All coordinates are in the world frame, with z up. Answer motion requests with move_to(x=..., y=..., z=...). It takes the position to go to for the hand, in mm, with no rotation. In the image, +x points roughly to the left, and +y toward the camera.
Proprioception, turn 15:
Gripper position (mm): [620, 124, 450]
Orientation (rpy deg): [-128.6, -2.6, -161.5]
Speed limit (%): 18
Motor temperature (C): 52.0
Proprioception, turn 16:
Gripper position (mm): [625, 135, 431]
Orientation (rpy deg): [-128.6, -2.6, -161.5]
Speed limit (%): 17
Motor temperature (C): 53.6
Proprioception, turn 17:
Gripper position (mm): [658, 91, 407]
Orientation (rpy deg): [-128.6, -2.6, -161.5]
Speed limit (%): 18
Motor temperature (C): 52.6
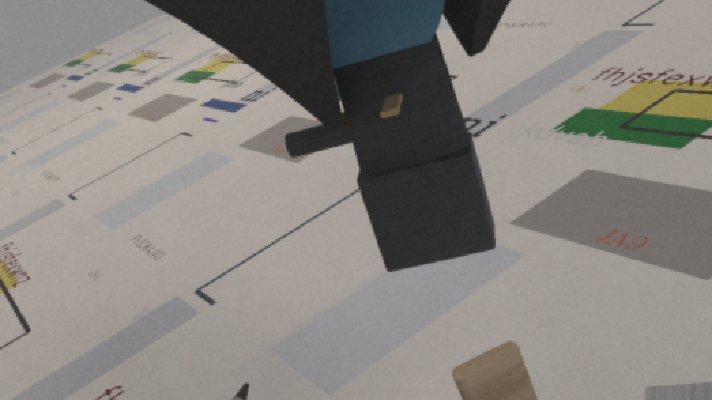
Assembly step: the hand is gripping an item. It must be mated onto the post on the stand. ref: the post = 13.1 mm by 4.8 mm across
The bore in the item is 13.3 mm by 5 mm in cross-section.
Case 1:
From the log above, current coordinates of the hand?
[658, 91, 407]
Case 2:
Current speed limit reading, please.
18%
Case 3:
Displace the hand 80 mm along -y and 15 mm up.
move_to(x=658, y=11, z=422)
